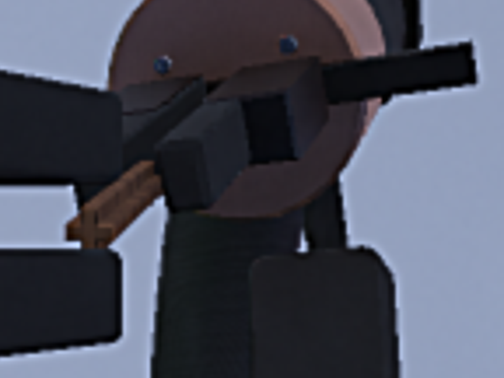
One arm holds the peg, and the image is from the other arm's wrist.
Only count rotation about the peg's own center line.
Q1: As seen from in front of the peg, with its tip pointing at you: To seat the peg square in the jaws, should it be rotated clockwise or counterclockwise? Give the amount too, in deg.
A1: Counterclockwise, 9 deg
